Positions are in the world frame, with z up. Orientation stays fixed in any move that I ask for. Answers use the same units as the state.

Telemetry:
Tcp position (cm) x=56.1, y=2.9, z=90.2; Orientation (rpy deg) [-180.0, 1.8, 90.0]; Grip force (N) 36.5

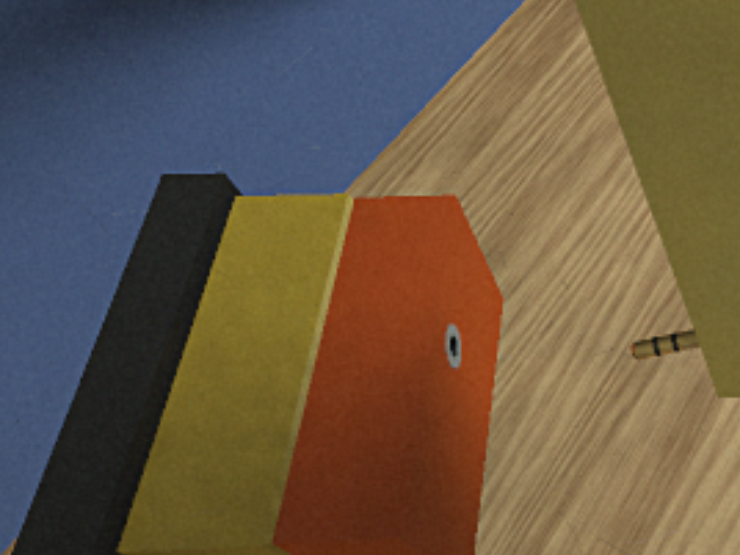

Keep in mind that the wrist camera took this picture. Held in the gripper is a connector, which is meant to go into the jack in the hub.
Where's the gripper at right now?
x=56.1, y=2.9, z=90.2

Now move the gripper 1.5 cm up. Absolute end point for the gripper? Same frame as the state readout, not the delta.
x=56.1, y=2.9, z=91.7
